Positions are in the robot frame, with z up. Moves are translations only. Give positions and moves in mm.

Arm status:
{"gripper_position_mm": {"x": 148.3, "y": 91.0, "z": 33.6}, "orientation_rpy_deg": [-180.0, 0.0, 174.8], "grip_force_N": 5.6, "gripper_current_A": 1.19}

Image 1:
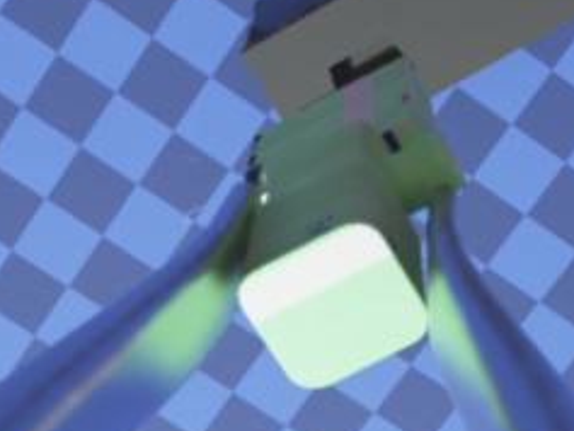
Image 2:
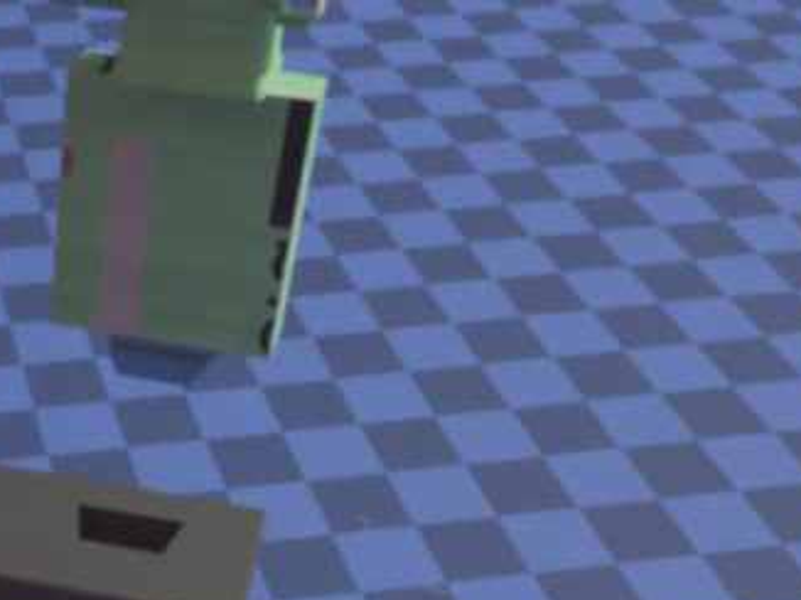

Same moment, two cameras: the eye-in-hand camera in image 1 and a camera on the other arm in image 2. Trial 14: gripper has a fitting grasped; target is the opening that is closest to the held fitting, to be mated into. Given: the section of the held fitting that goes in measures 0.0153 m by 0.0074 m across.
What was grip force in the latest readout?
5.6 N
